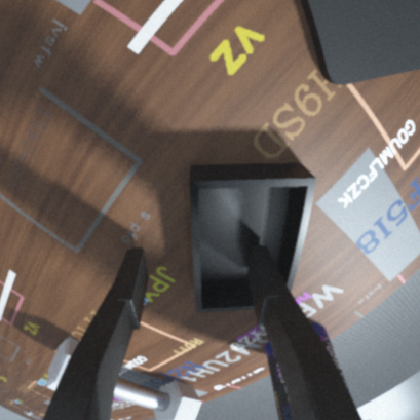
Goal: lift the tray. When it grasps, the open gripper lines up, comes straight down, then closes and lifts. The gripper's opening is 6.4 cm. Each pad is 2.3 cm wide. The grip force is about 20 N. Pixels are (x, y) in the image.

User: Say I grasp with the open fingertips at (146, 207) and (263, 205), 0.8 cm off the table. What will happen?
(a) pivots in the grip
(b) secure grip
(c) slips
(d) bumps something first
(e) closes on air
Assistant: b
